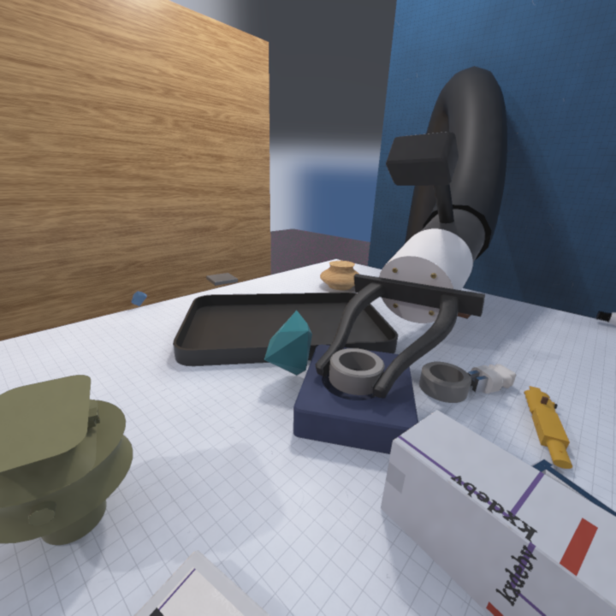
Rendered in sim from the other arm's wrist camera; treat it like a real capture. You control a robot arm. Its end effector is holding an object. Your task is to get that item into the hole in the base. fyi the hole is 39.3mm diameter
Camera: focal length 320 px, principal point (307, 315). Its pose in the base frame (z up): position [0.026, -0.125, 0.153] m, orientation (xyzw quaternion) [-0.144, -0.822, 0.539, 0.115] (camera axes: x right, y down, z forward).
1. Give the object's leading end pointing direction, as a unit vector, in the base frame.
[0.00, 0.00, -1.00]

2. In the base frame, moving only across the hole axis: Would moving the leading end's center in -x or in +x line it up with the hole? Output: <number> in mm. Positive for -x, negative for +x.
-1.0

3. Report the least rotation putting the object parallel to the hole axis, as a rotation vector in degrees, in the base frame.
[0, 0, 0]

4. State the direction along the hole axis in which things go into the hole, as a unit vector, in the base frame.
[0.00, 0.00, -1.00]

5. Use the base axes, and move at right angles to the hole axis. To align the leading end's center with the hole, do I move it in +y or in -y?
-y

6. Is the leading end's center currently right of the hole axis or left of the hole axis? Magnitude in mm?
right, 1.9 mm

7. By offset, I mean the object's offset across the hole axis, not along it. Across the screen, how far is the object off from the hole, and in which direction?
1.9 mm to the right

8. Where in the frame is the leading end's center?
(355, 378)

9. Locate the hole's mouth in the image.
(352, 381)

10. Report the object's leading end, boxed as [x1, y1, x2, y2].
[329, 364, 381, 395]

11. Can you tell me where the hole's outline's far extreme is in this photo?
(353, 366)

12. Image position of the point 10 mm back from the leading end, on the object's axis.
(356, 366)

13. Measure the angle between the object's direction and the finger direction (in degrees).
74.2°

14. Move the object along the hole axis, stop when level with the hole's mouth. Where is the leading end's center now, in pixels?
(354, 382)
